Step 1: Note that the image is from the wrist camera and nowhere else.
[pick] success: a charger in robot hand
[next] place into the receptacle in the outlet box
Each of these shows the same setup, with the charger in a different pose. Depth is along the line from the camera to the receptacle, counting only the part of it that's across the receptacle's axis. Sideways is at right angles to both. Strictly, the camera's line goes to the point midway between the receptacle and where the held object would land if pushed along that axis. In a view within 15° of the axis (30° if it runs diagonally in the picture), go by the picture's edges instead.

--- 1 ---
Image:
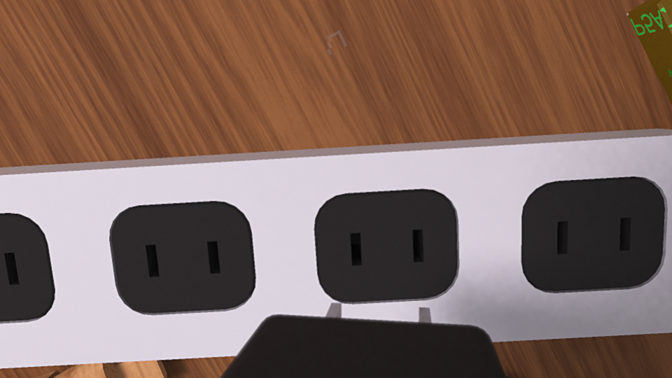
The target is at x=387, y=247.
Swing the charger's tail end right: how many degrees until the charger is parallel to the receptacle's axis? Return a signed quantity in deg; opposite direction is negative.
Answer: 6.8

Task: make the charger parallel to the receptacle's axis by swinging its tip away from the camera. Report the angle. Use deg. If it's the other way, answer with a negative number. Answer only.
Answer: -4.5

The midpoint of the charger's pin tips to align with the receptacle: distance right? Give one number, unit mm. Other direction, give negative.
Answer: 4.6

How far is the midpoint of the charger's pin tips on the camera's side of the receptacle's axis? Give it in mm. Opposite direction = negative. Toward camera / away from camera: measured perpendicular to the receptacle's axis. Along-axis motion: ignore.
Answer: -2.0

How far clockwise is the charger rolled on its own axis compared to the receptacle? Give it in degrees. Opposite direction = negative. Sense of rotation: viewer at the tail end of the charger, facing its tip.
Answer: 3.4

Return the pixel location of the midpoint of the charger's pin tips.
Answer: x=379, y=324

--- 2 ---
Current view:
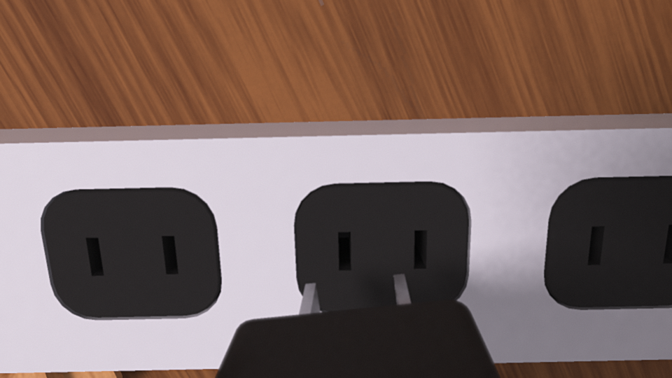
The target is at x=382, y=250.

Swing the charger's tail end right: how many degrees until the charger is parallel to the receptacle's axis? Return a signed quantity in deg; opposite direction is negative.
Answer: 2.2

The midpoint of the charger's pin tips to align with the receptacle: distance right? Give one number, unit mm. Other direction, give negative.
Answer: 5.1

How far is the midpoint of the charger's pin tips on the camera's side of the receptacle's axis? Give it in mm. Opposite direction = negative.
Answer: -1.7

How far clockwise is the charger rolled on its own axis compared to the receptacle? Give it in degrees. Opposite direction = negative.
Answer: -6.1

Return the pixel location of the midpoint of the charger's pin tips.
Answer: x=357, y=297

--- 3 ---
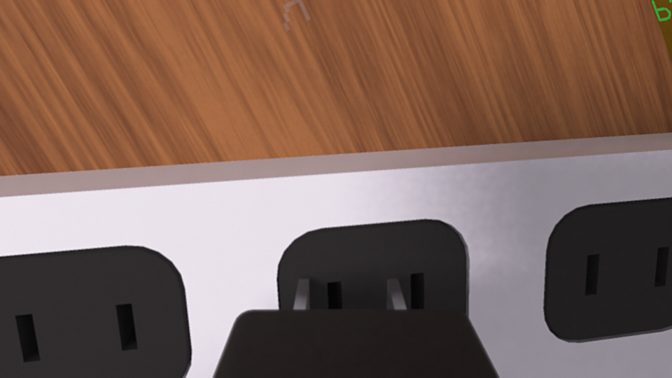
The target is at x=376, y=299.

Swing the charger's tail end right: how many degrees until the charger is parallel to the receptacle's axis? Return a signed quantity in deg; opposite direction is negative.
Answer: 10.0

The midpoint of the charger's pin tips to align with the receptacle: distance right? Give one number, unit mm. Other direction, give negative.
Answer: 3.7

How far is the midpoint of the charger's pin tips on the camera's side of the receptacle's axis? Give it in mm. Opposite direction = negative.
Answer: 3.1

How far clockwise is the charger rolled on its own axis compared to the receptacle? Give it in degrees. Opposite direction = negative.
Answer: 2.2

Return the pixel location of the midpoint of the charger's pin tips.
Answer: x=348, y=297

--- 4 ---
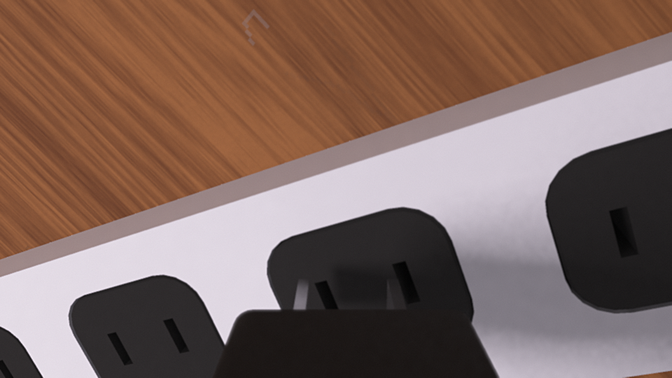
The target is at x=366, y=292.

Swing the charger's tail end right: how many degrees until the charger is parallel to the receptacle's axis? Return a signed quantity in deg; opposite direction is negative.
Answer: -10.9

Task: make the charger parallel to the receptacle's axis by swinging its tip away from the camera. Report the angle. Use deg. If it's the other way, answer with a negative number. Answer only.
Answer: -8.2

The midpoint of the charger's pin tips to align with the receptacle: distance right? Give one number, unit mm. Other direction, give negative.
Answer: 2.3

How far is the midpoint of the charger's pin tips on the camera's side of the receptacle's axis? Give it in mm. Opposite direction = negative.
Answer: 0.1

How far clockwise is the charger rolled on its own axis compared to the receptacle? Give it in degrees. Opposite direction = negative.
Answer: 21.1

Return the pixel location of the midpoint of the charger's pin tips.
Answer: x=348, y=297

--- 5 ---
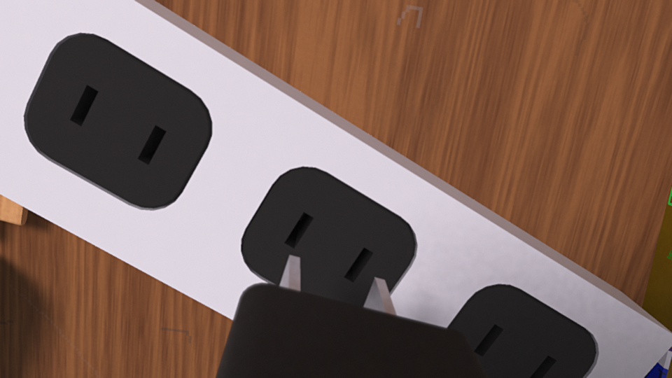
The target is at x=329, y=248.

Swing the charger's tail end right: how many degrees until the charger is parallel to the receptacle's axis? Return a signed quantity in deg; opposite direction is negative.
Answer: -4.3

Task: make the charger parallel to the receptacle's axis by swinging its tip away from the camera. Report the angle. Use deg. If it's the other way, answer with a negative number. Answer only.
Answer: 3.8

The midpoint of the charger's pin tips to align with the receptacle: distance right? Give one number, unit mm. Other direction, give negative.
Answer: -0.5

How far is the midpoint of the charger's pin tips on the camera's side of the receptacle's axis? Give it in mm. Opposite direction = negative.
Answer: 1.6

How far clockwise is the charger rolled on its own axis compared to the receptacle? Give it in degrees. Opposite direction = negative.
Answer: -13.7

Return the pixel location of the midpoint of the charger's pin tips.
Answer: x=330, y=285

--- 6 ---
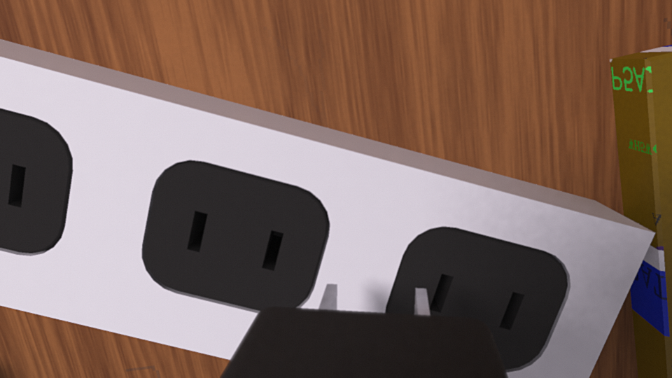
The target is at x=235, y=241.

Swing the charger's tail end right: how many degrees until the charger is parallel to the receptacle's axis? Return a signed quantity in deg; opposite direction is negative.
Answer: 7.1

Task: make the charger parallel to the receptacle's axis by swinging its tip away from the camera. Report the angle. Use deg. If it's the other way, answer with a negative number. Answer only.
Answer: -0.8

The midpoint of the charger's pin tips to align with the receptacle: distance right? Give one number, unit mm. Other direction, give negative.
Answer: -23.0

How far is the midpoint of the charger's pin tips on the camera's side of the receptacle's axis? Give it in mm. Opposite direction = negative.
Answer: -1.8

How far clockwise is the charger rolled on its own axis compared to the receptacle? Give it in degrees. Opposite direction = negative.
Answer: -15.2

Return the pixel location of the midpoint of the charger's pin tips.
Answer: x=375, y=305

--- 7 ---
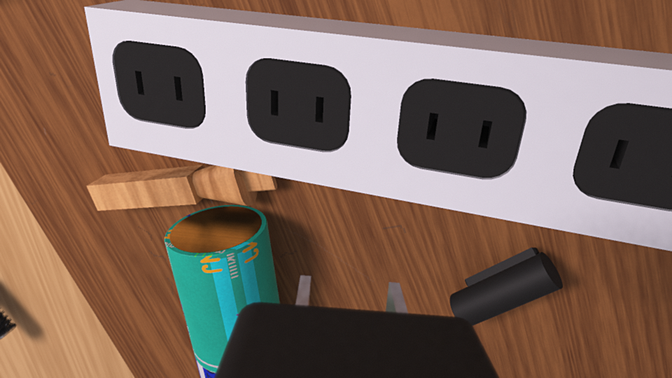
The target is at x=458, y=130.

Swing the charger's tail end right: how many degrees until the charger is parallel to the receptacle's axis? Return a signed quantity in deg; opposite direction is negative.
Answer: -13.6

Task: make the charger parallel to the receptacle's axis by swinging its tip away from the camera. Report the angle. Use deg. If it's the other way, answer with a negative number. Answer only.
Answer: -16.7

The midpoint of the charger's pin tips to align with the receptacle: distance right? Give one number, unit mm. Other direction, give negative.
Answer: 8.3

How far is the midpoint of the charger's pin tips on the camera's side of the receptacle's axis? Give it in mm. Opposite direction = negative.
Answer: -6.9

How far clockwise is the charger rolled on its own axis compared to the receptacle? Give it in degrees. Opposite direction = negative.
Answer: 0.0

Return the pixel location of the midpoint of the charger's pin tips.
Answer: x=348, y=297

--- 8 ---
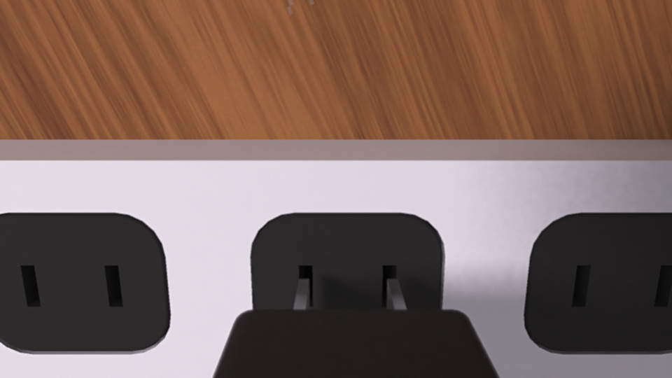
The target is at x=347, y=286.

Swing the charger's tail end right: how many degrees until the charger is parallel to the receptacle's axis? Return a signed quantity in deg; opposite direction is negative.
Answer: 0.0

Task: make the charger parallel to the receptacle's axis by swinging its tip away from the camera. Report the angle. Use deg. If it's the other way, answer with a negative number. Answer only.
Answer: 0.0

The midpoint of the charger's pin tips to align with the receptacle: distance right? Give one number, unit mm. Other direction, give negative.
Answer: 0.0

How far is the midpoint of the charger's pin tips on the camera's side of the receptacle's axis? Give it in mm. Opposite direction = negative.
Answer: 0.0

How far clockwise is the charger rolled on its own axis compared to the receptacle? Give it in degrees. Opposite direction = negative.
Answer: 0.0

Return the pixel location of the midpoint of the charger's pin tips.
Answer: x=348, y=297
